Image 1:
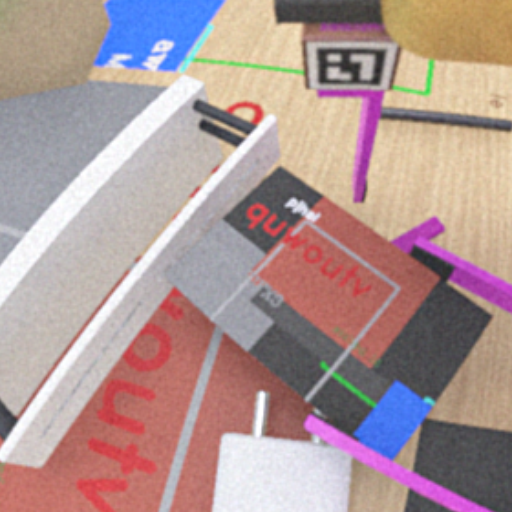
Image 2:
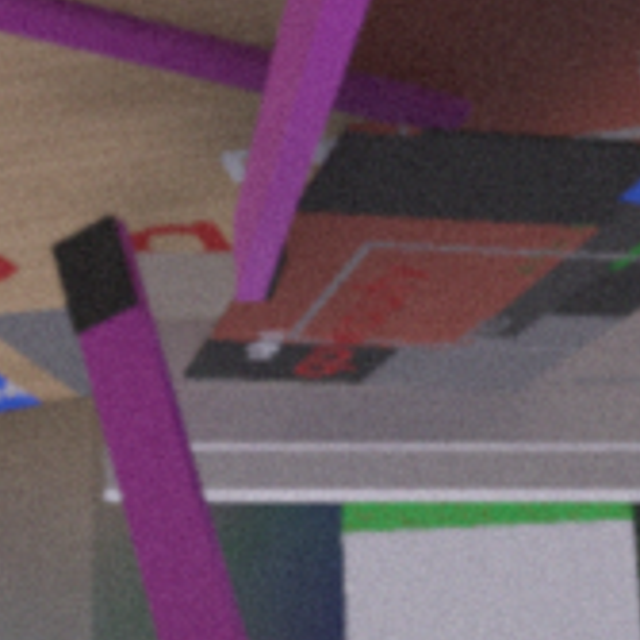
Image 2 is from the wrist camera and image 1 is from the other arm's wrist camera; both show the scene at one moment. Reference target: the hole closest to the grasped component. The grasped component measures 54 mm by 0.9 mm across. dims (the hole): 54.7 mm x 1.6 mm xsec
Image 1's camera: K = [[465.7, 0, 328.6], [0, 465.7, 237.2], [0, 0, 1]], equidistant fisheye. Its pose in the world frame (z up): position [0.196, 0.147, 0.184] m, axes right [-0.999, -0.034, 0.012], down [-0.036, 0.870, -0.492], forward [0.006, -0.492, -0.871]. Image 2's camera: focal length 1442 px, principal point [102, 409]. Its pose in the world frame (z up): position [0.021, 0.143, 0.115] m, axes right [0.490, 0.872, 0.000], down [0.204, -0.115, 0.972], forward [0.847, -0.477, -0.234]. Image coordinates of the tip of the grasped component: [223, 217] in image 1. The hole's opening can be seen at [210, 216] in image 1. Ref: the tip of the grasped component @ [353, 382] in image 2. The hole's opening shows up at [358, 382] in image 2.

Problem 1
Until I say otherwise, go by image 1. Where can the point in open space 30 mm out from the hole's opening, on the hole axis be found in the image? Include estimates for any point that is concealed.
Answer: [285, 260]
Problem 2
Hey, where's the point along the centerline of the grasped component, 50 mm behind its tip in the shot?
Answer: [346, 312]
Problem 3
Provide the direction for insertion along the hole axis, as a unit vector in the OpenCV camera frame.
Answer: [-0.85, -0.46, 0.25]
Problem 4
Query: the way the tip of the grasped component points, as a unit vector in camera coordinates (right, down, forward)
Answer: [-0.78, -0.57, 0.28]
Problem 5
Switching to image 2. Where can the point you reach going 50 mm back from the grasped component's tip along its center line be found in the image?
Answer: [474, 269]
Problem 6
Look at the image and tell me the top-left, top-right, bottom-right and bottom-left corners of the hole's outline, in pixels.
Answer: [192, 378], [524, 378], [524, 387], [192, 387]
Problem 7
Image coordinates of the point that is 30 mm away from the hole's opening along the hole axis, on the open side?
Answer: [395, 328]
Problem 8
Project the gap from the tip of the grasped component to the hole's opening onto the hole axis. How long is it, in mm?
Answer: 4.6 mm
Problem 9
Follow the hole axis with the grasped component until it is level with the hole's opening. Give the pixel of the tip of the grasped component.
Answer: [348, 389]
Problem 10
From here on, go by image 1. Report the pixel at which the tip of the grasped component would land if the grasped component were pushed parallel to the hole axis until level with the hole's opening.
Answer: [212, 211]
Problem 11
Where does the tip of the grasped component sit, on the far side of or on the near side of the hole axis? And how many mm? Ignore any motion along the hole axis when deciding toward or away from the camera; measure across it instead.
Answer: near side, 0.4 mm
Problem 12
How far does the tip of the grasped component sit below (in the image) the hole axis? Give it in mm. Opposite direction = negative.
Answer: -2.0
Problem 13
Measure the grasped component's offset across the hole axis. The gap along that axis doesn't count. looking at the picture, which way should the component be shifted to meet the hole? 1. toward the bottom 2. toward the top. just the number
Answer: 1
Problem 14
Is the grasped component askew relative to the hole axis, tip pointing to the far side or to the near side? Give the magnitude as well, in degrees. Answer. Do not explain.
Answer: far side, 1 degree
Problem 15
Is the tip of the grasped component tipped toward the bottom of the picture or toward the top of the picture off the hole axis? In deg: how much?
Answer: up, 8 degrees
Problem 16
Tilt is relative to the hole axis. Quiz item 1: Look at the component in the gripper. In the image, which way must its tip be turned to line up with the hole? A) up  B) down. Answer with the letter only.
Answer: B
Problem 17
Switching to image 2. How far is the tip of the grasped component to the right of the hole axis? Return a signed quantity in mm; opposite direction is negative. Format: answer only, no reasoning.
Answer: -1.7
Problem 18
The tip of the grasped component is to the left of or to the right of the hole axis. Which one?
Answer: left
